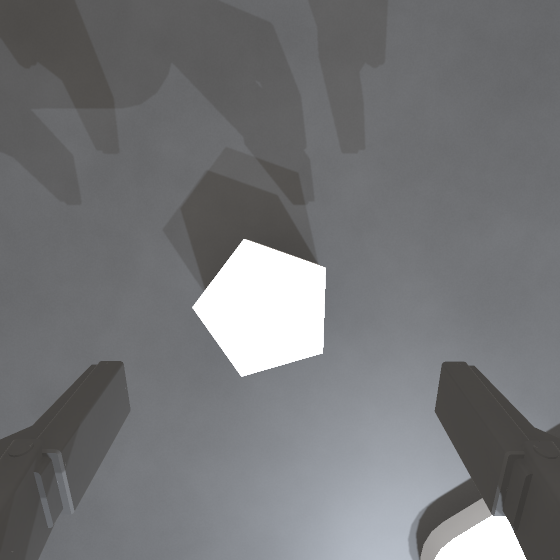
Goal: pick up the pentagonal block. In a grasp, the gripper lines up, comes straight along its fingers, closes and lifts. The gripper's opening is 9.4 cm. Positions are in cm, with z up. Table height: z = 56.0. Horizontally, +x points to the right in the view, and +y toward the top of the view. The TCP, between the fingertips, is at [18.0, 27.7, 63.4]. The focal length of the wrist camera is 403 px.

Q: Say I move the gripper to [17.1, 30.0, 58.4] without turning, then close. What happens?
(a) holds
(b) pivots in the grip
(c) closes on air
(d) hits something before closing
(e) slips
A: a

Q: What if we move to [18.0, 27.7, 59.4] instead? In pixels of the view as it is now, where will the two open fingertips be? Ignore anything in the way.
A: [166, 352] and [399, 352]

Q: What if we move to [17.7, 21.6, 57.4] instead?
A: [174, 470] and [377, 471]
